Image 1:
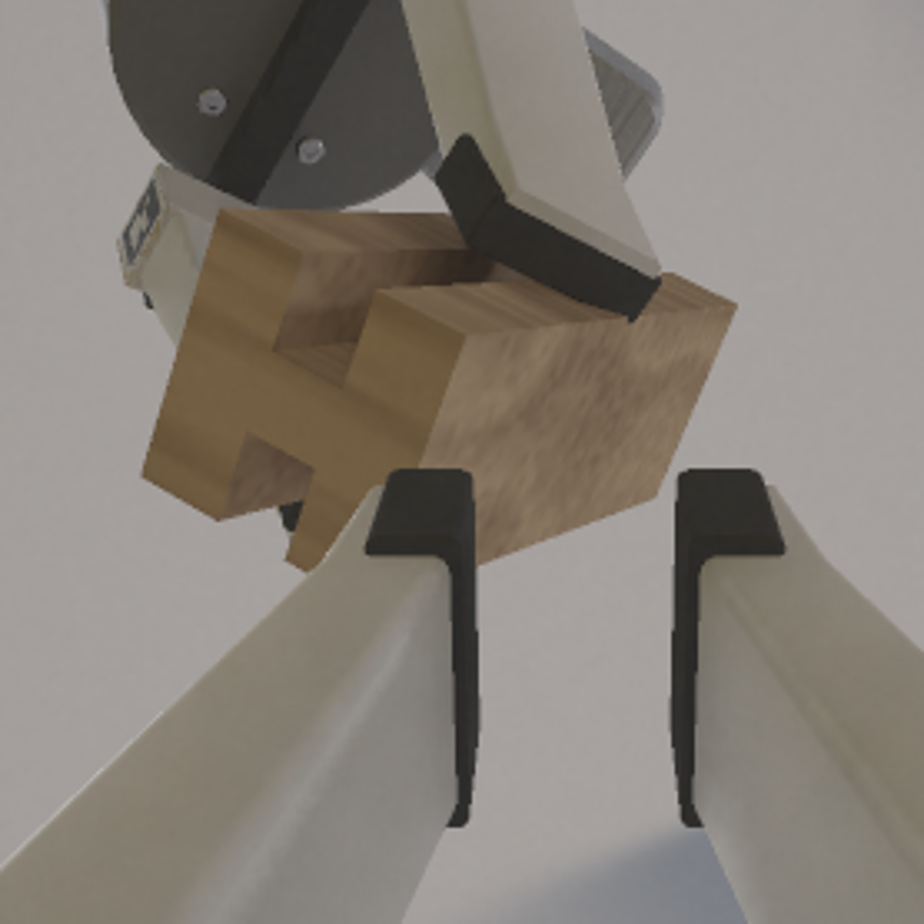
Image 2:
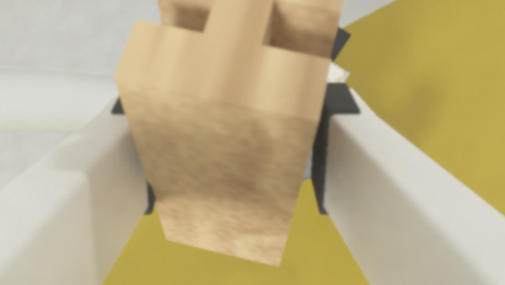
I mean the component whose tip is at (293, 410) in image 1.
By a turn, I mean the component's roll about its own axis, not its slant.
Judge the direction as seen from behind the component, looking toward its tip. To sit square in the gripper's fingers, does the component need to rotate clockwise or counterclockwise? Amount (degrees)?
14 degrees counterclockwise

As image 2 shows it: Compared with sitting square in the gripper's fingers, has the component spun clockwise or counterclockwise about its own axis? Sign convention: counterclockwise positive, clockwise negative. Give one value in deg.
-14

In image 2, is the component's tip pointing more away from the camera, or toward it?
Away
